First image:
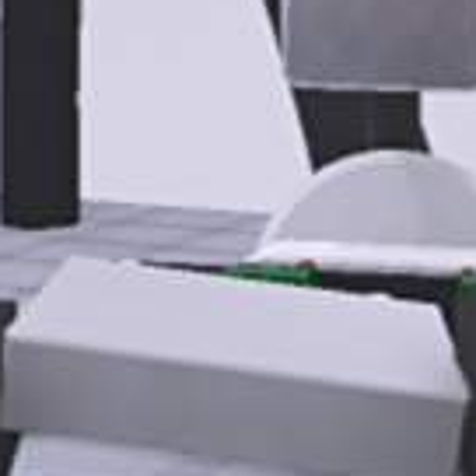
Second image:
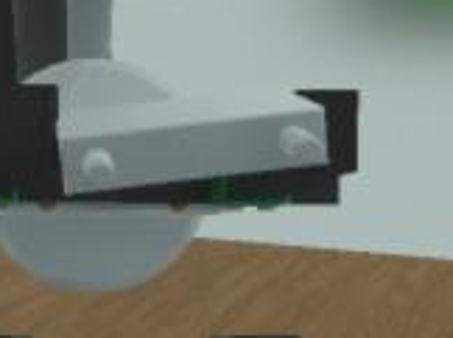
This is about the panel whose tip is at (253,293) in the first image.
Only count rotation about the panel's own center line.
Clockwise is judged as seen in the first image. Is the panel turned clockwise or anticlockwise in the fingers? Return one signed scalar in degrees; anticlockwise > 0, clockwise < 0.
-8

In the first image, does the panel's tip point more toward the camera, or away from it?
Away
